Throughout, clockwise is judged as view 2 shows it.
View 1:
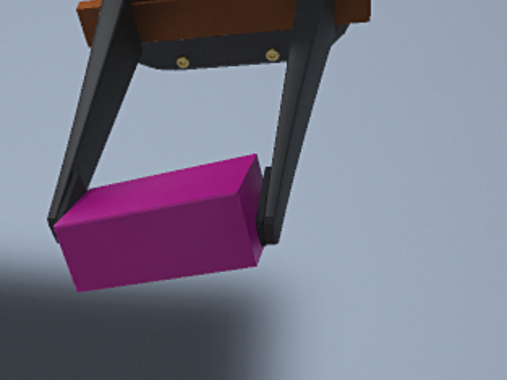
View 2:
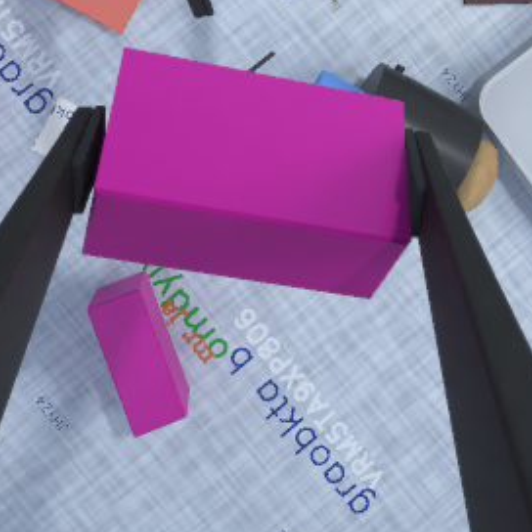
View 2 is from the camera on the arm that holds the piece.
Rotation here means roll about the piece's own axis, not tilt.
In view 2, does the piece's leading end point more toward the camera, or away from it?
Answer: away
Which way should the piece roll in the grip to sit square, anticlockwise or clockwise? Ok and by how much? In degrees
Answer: 10.4 degrees anticlockwise
